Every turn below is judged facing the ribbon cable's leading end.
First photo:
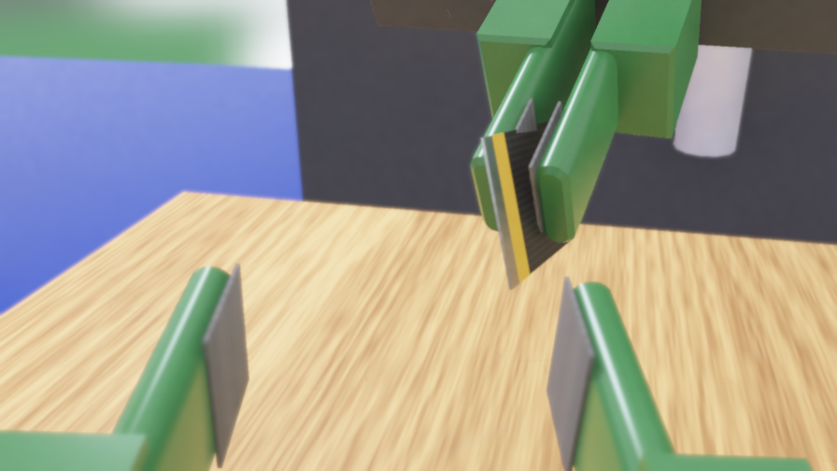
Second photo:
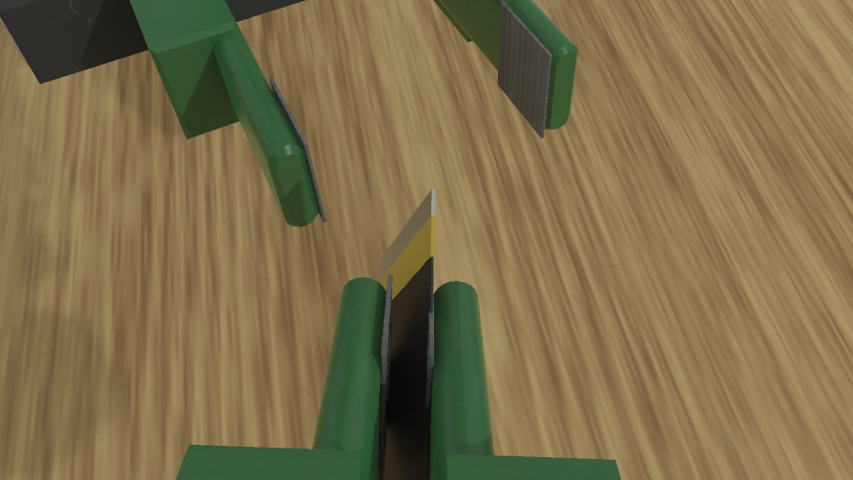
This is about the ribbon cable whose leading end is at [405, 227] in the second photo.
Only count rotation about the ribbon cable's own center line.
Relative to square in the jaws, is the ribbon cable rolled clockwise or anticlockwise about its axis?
anticlockwise
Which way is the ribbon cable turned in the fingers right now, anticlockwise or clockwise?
anticlockwise
